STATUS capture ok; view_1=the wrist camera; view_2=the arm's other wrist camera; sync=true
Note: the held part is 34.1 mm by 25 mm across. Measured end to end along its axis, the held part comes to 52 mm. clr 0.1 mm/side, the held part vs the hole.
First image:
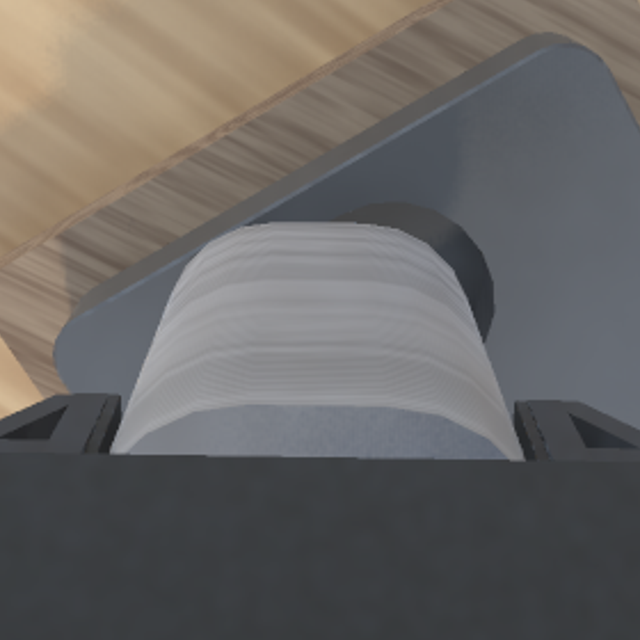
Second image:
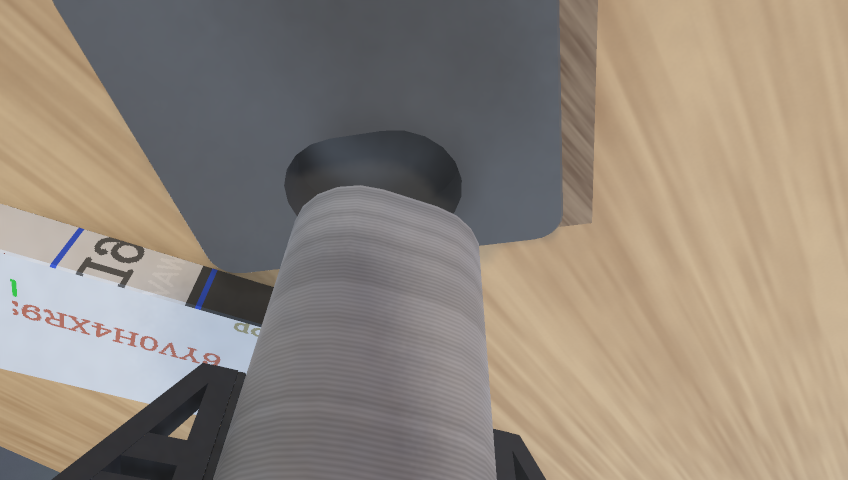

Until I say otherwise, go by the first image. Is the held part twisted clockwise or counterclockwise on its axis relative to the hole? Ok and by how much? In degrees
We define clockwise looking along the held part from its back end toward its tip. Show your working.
Across its tip, its midline runs from (168, 329) to (468, 333)
Matched to the hole, that would run from (191, 401) to (450, 258)
So it's rolled about 31° clockwise
=> clockwise, 31°
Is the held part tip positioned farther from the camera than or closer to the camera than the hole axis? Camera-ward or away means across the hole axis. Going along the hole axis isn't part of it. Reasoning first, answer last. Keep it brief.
The first image: tip at (318, 331), hole at (357, 321)
The second image: tip at (387, 249), hole at (372, 191)
Let g be the gap along the axis, d the offset away from the first image's camera, and s the offset to the right in the first image
s ≈ -4.6 mm
In the first image it looks 0.7 mm out along the axis: 0.32 g + 0.95 d + 0.04 s = 0.7
In the second image it looks 9.9 mm out along the axis: 0.6 g - 0.79 d - 0.1 s = 9.9
Solving: g = 11.7 mm, d = -3.0 mm
=> closer
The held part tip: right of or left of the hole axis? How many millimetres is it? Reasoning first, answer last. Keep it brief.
Tip at (318, 331), hole at (357, 321)
Gap along the axis ≈ 11.7 mm
Pushed straight in, it lands at (318, 299)
Its miss has a component of 38.2 px left
Scale that way ≈ 8.25 px/mm
Offset = 38.2 / 8.25 = 4.6 mm
=> left, 4.6 mm
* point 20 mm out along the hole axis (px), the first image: (362, 382)
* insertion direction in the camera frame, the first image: [0.02, -0.29, 0.96]
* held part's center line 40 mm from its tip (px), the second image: (363, 465)
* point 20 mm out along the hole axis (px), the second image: (361, 264)
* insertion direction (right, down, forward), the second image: [0.03, -0.66, 0.75]
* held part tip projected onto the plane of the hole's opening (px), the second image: (391, 208)
